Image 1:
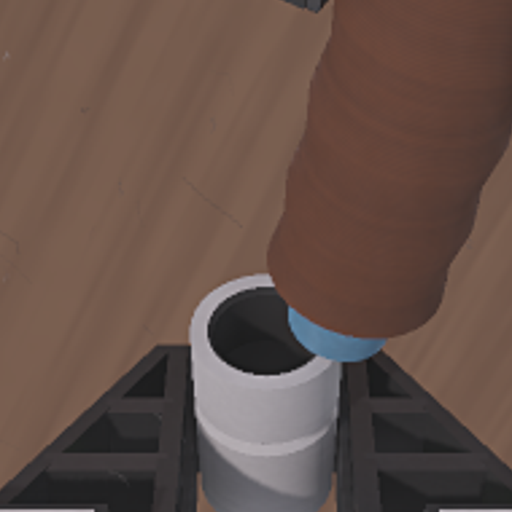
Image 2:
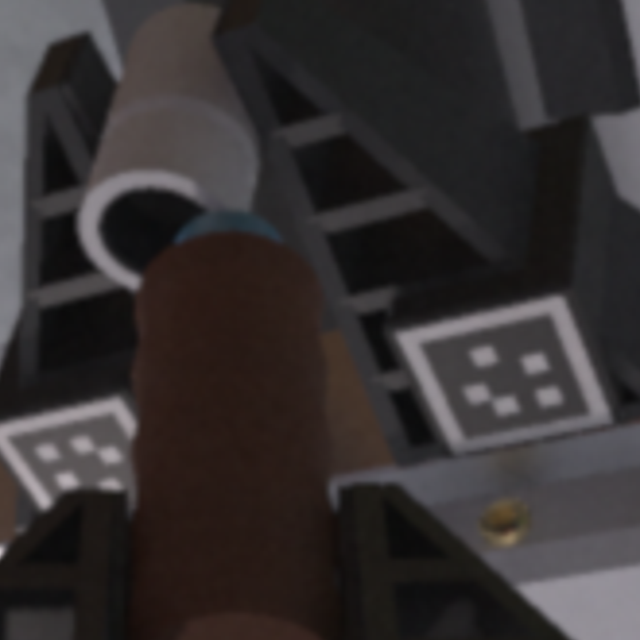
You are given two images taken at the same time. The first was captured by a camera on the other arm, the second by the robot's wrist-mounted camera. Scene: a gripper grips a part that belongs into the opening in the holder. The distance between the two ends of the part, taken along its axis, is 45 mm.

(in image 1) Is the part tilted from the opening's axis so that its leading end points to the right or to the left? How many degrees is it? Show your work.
Leading end at (337, 324)
30 mm back along its center line: (434, 38)
If it were straight, that would be at (357, 30)
The difference has a component of 78.2 px to the right
At about 14.75 px/mm, that's 78.2 / 14.75 = 5.3 mm
Its back end leans asin(5.3 / 30) = 10° that way, so its leading end points to the left
Answer: 10° left
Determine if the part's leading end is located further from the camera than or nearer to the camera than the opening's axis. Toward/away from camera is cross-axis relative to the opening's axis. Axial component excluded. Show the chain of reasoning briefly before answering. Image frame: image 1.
Image 1: leading end at (337, 324), opening at (266, 330)
Image 2: leading end at (228, 251), opening at (159, 235)
Let g be the gap along the axis, d the offset away from image 1's camera, and s the offset to the right in image 1
s ≈ 6.2 mm
In image 1 it looks 0.5 mm out along the axis: 0.66 g + 0.75 d - 0.03 s = 0.5
In image 2 it looks -0.3 mm out along the axis: 0.68 g - 0.59 d - 0.43 s = -0.3
Solving: g = 2.4 mm, d = -1.2 mm
Answer: Nearer
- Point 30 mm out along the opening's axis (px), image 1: (266, 47)
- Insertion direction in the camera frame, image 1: [0.00, 0.61, 0.79]
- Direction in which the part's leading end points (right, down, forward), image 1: [-0.18, 0.59, 0.78]
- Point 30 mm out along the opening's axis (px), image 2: (89, 508)
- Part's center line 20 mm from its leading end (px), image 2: (231, 419)
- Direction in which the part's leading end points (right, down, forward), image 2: [-0.02, -0.77, 0.63]
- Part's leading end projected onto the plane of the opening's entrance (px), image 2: (233, 231)
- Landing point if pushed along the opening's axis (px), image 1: (336, 342)
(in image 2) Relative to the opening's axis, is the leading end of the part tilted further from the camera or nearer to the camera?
Further
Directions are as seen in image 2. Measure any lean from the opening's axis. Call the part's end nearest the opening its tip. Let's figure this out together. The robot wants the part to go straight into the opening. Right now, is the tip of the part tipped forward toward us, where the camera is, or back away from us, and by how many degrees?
Back away from us, 6 degrees.
